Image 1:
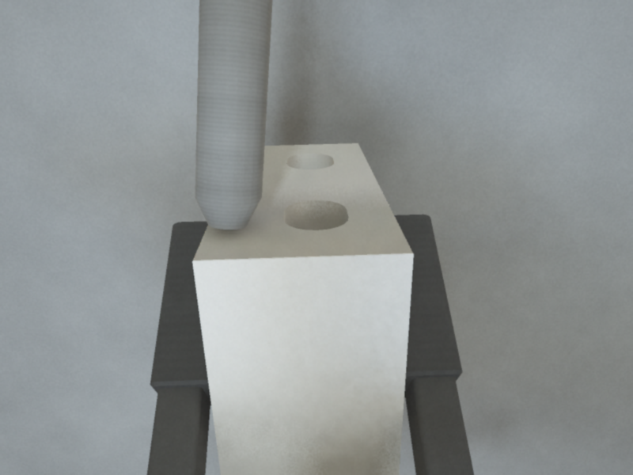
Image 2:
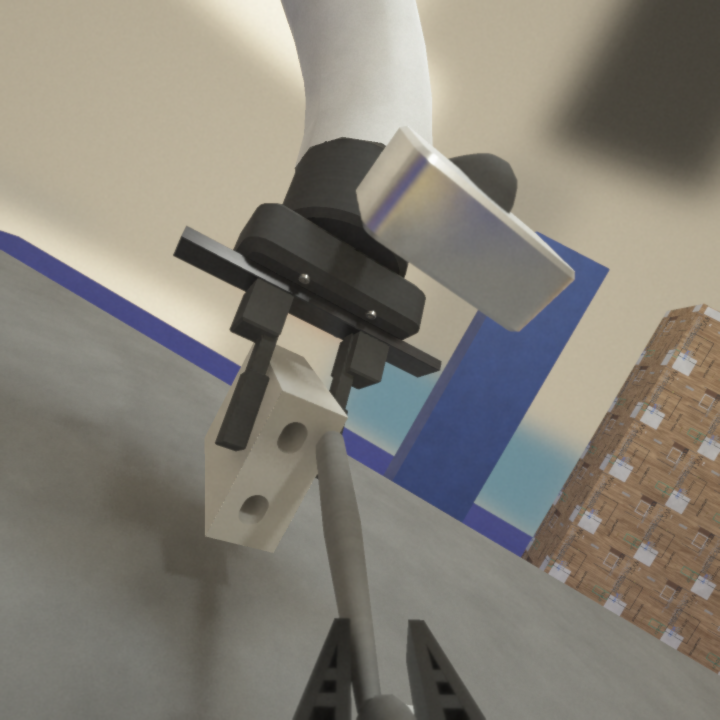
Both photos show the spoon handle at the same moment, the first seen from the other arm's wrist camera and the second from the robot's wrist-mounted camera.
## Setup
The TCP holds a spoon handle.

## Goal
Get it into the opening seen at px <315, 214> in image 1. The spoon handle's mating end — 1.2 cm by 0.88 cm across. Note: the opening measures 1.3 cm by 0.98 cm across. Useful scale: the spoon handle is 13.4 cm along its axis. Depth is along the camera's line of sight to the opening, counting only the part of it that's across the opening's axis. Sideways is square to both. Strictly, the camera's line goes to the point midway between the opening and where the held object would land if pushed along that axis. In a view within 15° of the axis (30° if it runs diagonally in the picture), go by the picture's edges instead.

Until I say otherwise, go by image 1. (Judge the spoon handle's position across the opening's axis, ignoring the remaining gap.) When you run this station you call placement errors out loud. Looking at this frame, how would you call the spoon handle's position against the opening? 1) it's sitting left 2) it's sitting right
1
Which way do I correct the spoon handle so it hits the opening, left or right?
right
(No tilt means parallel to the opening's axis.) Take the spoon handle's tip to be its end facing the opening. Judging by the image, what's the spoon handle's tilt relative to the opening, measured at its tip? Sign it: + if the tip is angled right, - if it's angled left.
-6.6°
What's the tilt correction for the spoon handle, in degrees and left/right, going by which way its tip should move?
6.6° right
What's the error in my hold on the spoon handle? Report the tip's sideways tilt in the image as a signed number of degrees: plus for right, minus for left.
-6.6°
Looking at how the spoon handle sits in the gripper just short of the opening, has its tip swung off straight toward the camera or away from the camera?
Its tip has swung 9.1° toward the camera.
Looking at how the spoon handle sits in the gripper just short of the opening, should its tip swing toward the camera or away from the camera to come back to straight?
Its tip should swing 9.1° away from the camera.
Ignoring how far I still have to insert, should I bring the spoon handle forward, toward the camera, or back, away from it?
I should bring it back.
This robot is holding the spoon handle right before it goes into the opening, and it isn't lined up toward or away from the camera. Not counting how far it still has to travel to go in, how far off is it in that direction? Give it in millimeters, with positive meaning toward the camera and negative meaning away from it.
+4.2 mm
